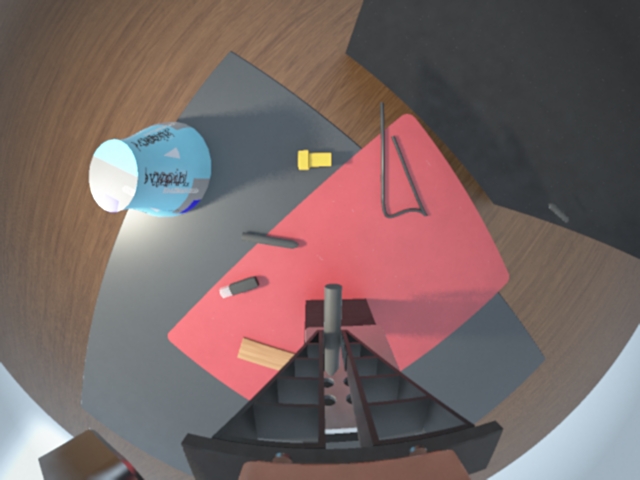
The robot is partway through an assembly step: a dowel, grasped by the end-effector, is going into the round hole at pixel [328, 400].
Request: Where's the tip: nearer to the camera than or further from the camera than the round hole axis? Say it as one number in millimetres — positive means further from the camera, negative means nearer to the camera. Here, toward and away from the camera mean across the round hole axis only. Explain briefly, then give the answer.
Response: Tip at (331, 374), round hole at (328, 400)
Gap along the axis ≈ 14.8 mm
Pushed straight in, it lands at (330, 387)
Its miss has a component of 12.8 px further from the camera
Scale that way ≈ 1.04 px/mm
Offset = 12.8 / 1.04 = 12.3 mm
Answer: 12.3

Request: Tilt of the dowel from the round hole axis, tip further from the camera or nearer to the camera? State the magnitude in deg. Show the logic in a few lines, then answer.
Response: If it were straight, the dowel would be seen about 44° from end-on
It's seen about 50° from end-on
Its tail end leans 50 - 44 = 6° further from the camera, so its tip points nearer to the camera
Answer: 6 degrees nearer

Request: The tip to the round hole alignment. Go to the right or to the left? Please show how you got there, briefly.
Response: Tip at (331, 374), round hole at (328, 400)
Gap along the axis ≈ 14.8 mm
Pushed straight in, it lands at (330, 387)
Its miss has a component of 1.8 px to the right
Scale that way ≈ 1.42 px/mm
Offset = 1.8 / 1.42 = 1.3 mm
Answer: left

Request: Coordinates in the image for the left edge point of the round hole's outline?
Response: (320, 400)

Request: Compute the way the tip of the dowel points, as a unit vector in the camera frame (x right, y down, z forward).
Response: [0.00, 0.98, 0.18]
